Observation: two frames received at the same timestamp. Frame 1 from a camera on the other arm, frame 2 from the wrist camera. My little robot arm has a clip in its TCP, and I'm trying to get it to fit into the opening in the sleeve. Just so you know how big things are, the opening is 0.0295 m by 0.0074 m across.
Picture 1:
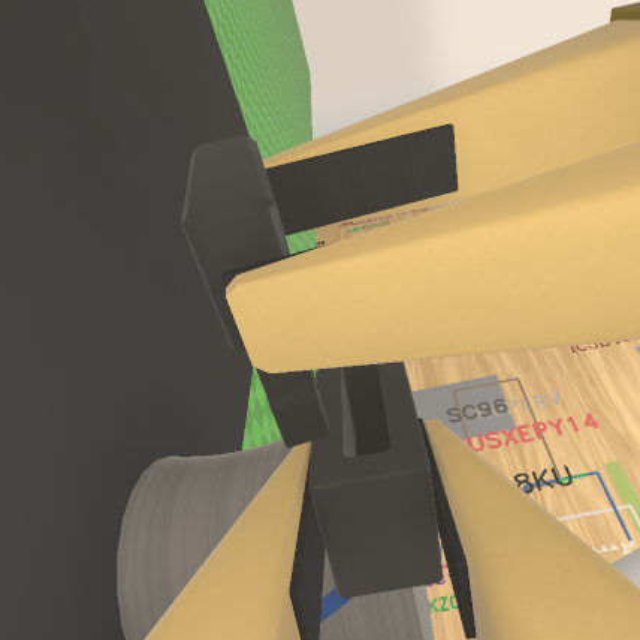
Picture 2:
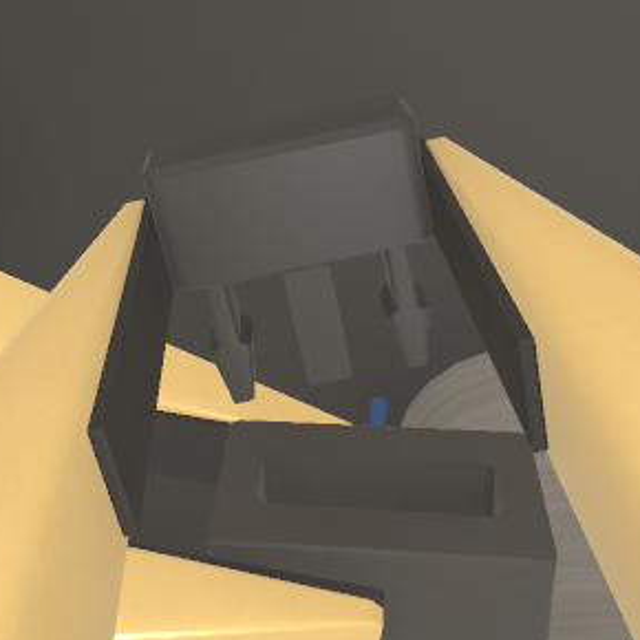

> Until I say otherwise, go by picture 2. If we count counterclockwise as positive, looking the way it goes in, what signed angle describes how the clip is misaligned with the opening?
10°
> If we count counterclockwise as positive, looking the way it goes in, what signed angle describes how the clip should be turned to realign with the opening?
-10°
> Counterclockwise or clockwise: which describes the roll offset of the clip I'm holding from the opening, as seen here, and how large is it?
Counterclockwise, 10°.
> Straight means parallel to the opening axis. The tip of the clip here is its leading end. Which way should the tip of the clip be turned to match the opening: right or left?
Left
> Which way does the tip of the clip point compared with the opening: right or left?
Right
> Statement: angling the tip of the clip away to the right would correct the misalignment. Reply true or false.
false
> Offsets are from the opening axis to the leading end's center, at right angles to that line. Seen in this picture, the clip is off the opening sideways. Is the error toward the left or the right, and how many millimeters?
Toward the left, 5.7 mm
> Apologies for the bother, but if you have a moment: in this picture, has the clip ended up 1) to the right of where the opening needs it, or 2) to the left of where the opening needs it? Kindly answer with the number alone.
2
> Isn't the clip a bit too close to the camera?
No
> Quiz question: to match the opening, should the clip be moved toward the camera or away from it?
Toward it
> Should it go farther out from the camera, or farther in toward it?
Farther in toward the camera, 9.8 mm.
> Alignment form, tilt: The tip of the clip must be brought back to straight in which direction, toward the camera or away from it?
The tip must be brought back 2° away from the camera.
